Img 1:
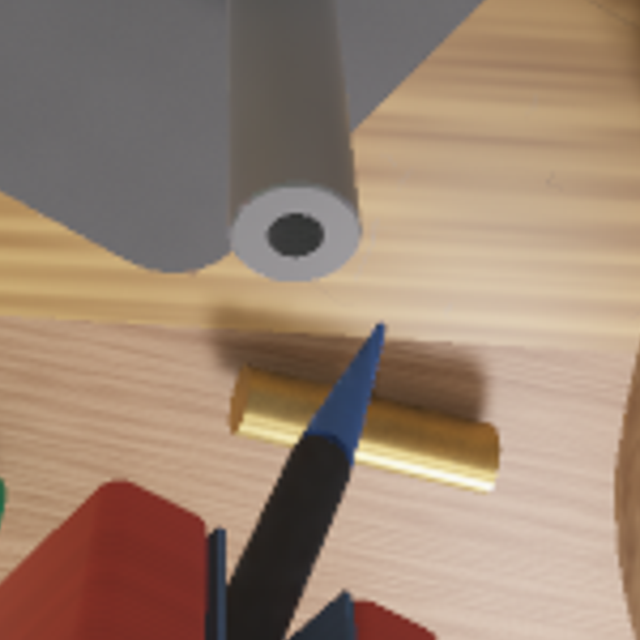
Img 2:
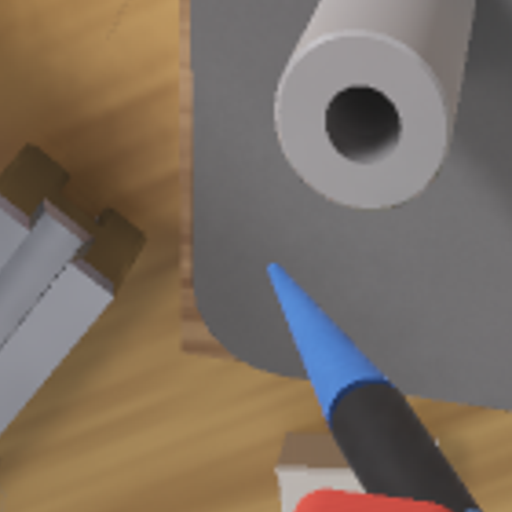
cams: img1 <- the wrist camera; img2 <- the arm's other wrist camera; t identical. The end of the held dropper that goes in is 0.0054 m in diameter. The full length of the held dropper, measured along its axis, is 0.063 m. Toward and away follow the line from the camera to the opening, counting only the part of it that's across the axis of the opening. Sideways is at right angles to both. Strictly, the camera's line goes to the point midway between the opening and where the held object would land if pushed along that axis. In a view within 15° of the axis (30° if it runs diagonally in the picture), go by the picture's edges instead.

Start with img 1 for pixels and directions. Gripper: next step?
Tilt the held dropper's rear end 18 degrees to the right and 18 degrees further from the camera, pivoting on its tip. Shift the held dropper 8 mm to the left and 2 mm further from the camera. Then guide it straight in.
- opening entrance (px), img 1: (295, 235)
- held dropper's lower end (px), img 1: (381, 327)
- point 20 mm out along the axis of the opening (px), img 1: (305, 385)
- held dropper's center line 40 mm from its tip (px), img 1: (260, 600)
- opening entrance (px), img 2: (363, 125)
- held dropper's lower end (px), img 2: (274, 269)
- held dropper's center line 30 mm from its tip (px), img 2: (407, 478)
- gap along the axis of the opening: 15 mm
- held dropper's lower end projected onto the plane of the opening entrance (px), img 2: (302, 197)
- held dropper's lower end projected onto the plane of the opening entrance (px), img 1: (368, 216)
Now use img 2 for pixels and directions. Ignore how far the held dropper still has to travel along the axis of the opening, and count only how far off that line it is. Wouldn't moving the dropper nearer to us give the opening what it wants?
Yes
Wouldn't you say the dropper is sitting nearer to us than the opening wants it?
No
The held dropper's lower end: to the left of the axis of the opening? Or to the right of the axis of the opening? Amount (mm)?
left, 3 mm
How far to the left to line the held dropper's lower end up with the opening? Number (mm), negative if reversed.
-3
